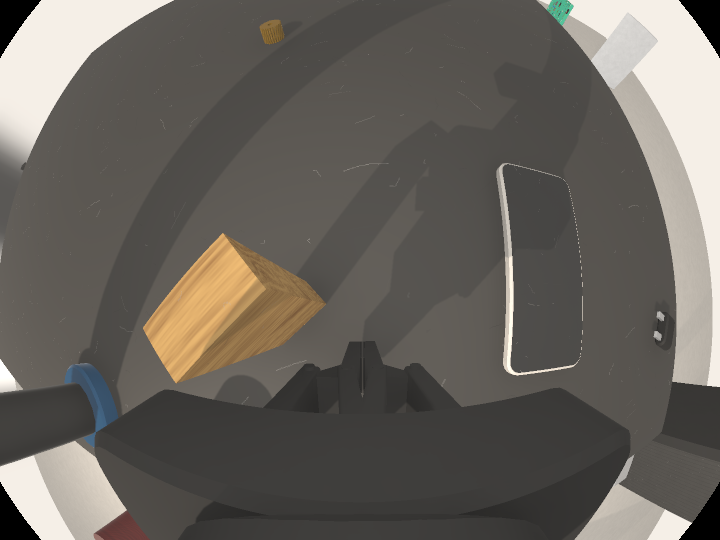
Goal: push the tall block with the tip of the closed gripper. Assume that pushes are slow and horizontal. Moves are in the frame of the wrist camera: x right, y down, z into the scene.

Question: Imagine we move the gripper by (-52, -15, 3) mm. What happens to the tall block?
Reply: It slides, and turns clockwise by about 45° (seen from above).
